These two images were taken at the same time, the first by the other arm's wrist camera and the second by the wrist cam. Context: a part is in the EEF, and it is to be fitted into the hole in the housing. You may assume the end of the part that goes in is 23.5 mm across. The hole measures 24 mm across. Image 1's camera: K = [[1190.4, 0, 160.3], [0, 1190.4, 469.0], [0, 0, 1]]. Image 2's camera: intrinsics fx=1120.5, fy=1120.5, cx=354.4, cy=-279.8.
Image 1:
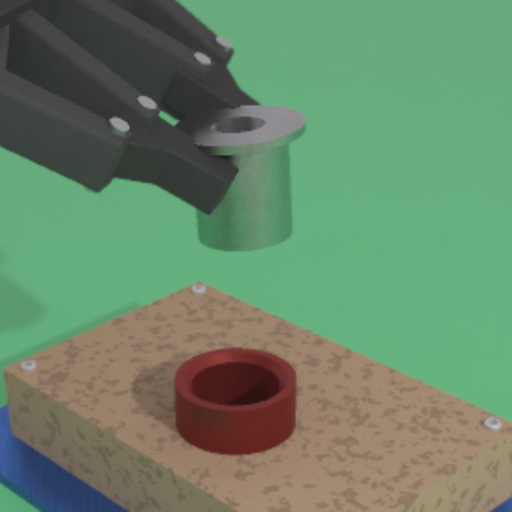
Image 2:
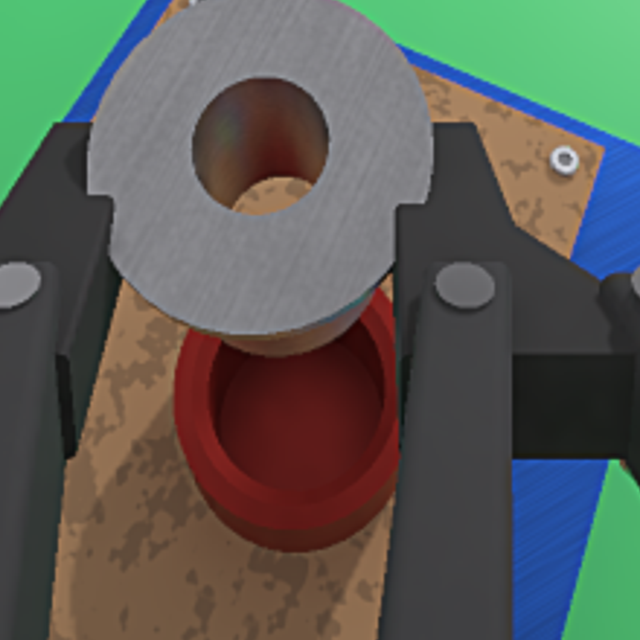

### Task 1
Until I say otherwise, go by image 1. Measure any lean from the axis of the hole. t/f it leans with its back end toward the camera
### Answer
false

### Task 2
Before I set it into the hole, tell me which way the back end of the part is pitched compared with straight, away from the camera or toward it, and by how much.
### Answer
Away from the camera by 3°

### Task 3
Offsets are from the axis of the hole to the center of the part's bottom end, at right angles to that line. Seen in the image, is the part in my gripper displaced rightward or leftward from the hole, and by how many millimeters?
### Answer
Rightward, 2.7 mm

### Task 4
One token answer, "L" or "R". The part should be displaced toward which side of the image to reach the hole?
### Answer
L

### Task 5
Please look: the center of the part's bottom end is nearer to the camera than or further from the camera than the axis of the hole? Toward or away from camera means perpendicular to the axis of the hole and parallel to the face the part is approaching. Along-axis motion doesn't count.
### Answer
Nearer

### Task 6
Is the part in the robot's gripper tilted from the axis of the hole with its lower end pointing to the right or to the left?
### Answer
Right
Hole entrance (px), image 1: [235, 378]
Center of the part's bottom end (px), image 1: [245, 233]
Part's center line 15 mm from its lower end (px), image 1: [241, 174]
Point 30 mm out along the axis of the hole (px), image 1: [234, 276]
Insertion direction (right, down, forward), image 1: [0.04, 0.82, 0.57]
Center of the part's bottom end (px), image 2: [281, 235]
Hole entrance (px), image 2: [296, 381]
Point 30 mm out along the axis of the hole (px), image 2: [286, 301]
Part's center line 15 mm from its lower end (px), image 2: [270, 188]
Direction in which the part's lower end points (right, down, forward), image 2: [0.02, 0.66, 0.75]
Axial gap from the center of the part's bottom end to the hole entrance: 42.0 mm
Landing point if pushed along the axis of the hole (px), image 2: [295, 358]
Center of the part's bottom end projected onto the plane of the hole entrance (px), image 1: [245, 379]
